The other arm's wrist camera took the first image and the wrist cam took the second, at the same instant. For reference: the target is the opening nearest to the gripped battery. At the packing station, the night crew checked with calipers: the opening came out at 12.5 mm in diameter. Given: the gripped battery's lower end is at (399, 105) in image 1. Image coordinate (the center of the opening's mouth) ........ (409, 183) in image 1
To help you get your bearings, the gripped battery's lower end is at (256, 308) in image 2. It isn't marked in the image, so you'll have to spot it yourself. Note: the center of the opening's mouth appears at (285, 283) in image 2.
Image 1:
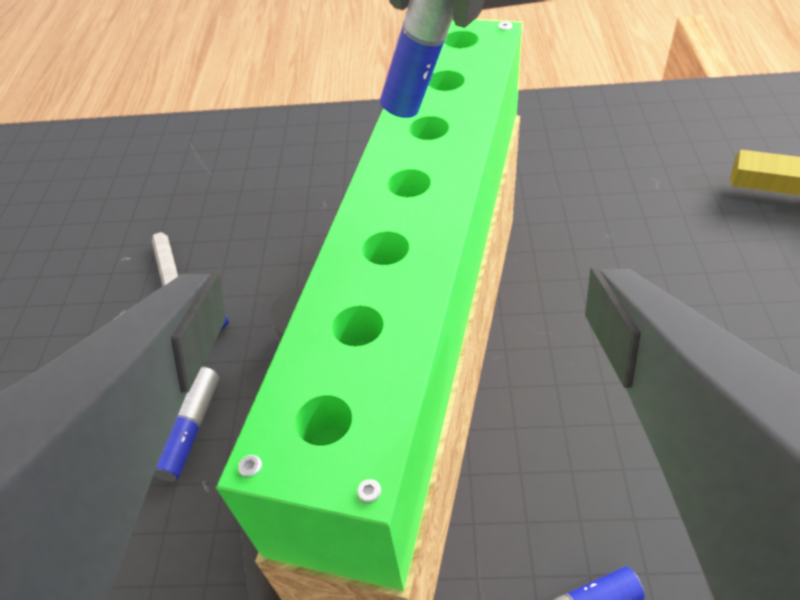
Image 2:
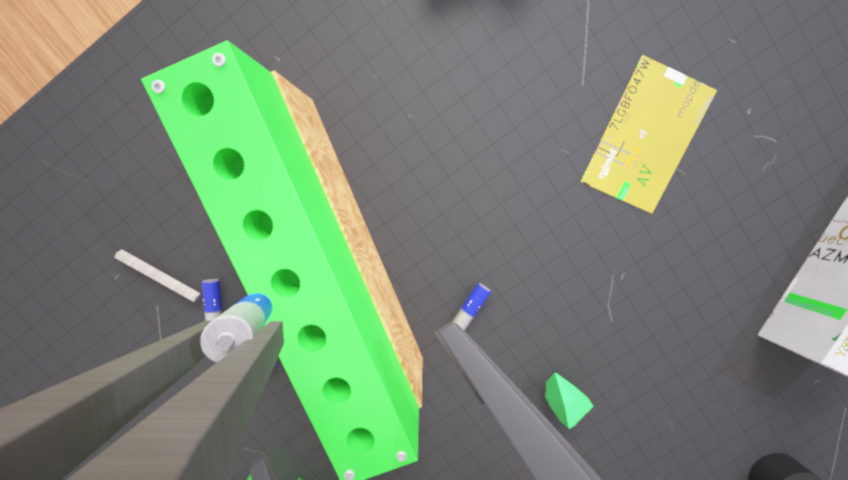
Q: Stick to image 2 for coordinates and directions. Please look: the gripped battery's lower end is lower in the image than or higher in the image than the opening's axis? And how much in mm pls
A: Lower, 1 mm
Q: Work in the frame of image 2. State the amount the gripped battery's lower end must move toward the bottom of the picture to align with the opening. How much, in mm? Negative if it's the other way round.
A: -1
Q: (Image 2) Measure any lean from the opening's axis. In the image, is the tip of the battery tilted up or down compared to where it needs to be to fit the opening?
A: down
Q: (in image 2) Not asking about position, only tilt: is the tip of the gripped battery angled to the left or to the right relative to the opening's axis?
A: Left
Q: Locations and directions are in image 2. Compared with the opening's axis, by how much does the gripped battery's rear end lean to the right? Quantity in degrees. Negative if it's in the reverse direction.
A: 17
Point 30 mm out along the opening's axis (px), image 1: (401, 90)
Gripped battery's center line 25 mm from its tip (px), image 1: (429, 16)
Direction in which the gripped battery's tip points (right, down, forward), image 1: [-0.27, 0.58, 0.77]
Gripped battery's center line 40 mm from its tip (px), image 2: (230, 335)
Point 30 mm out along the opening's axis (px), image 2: (250, 307)
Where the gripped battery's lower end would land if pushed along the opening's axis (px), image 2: (286, 286)
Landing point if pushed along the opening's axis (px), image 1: (406, 186)
